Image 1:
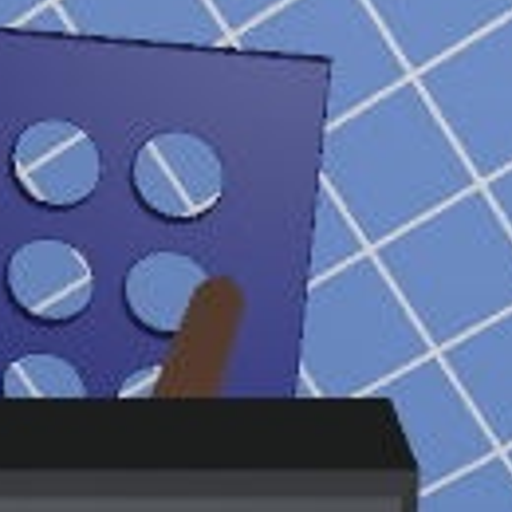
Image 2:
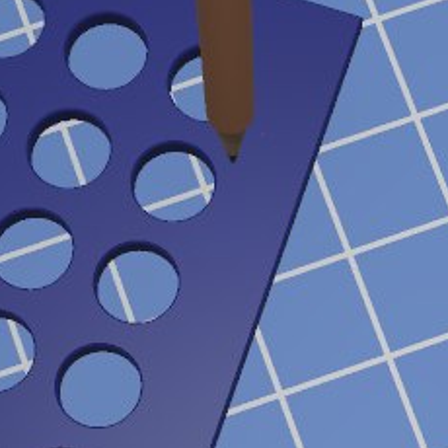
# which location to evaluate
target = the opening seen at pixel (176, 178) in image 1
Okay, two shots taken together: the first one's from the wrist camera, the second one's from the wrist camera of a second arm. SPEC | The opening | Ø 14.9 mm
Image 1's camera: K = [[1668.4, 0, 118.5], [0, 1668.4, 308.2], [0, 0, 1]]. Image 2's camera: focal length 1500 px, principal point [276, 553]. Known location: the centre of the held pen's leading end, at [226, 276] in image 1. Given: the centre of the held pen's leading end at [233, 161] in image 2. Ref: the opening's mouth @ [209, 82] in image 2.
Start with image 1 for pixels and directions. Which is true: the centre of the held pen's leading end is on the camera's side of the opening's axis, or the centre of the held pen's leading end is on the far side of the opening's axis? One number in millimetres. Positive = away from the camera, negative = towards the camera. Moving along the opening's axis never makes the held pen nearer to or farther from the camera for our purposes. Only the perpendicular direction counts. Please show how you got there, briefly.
Image 1: leading end at [226, 276], opening at [176, 178]
Image 2: leading end at [233, 161], opening at [209, 82]
Let g be the gap along the axis, d the offset away from image 1's camera, and s the offset to the right in image 1
s ≈ 13.0 mm
In image 1 it looks 10.8 mm out along the axis: 0.26 g + 0.96 d - 0.09 s = 10.8
In image 2 it looks -13.8 mm out along the axis: 0.45 g - 0.68 d - 0.58 s = -13.8
Solving: g = 3.5 mm, d = 11.5 mm
Answer: 11.5
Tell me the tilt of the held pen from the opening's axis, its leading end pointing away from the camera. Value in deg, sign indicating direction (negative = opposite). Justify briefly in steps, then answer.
If it were straight, the held pen would be seen about 17° from end-on
It's seen about 14° from end-on
Its tail end leans 17 - 14 = 3° towards the camera, so its leading end points away from the camera
Answer: 3
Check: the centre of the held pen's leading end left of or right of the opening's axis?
Right
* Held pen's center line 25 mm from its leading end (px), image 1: [212, 316]
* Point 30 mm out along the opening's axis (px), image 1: [153, 226]
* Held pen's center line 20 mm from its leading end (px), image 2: [229, 103]
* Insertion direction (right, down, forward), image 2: [0.01, 0.16, 0.99]
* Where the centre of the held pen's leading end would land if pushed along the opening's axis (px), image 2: [233, 169]
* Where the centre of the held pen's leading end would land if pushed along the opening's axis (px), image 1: [228, 270]
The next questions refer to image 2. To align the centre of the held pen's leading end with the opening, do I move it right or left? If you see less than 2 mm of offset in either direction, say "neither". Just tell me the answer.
Left
